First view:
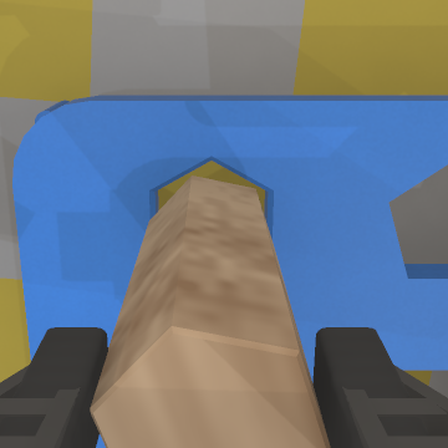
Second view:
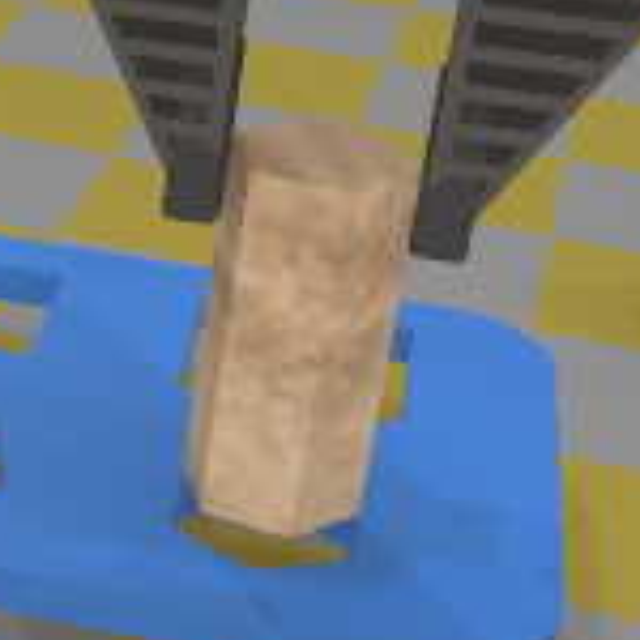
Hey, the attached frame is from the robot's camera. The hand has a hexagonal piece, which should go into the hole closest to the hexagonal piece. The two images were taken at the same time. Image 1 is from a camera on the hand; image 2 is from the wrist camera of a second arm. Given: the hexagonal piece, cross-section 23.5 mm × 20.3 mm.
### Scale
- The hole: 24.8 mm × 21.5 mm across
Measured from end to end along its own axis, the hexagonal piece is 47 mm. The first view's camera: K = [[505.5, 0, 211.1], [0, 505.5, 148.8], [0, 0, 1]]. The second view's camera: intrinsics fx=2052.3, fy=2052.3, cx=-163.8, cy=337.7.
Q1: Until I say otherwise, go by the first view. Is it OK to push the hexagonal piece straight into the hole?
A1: Not yet. Twist the hexagonal piece 18° clockwise, as seen from its tail end. Then slide it straight in.
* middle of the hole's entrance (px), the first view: (211, 224)
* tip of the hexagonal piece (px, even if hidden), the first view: (212, 232)
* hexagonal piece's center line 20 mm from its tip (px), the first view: (212, 287)
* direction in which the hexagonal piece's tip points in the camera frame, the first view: [0.00, -0.24, 0.97]
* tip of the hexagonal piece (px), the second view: (269, 490)
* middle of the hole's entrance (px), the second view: (265, 515)
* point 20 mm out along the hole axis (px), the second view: (288, 380)
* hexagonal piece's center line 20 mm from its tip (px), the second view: (291, 355)
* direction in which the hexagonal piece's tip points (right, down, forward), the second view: [-0.04, 0.88, 0.48]
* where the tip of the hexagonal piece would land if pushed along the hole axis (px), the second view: (265, 514)
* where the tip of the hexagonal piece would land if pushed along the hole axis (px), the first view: (211, 224)
